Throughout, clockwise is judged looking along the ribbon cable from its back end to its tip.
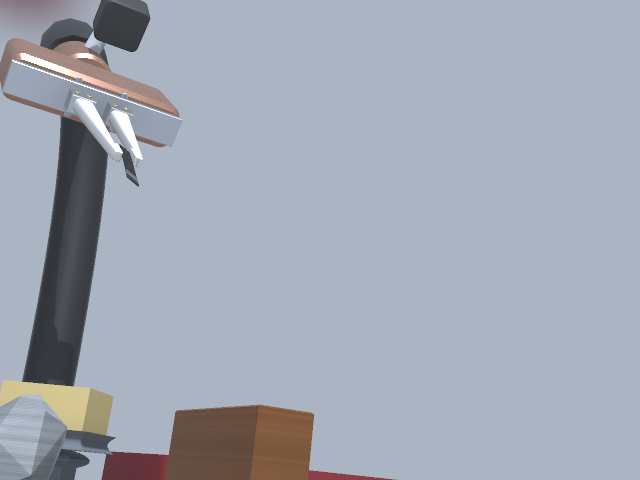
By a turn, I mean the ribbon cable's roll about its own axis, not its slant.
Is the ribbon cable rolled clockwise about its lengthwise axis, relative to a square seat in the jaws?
No
